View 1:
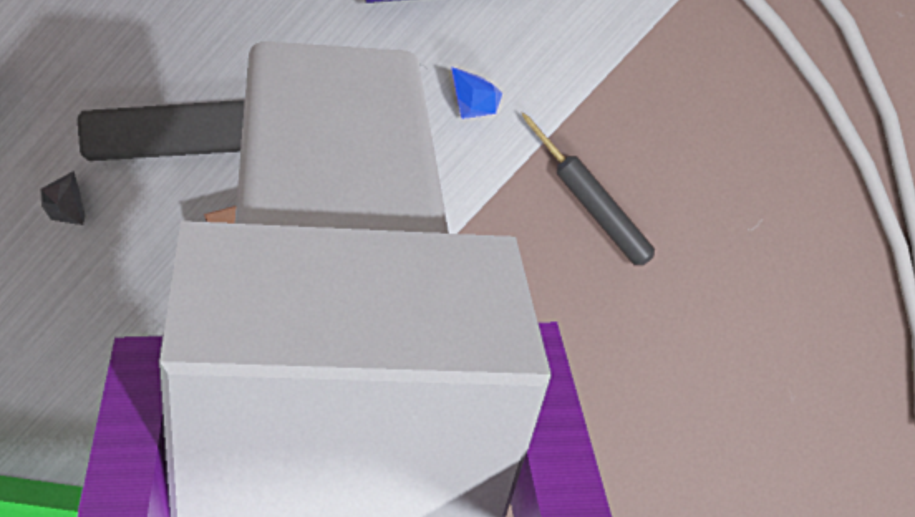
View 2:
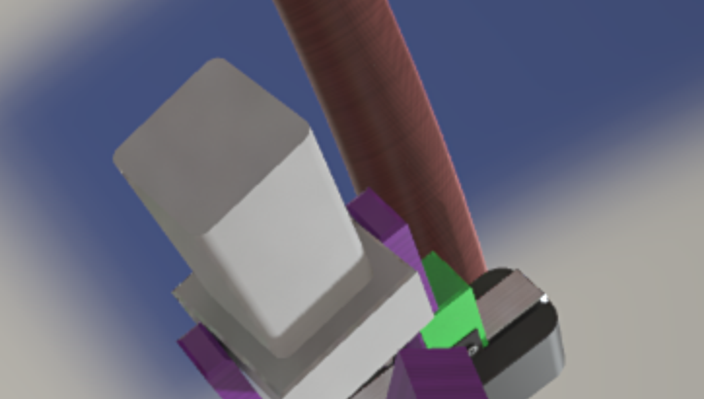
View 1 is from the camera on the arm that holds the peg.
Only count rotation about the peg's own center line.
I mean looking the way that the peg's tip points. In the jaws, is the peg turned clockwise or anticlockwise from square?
clockwise
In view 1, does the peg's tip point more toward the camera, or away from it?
away
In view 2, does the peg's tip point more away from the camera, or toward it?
toward
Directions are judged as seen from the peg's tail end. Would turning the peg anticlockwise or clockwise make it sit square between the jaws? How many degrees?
anticlockwise, 6°
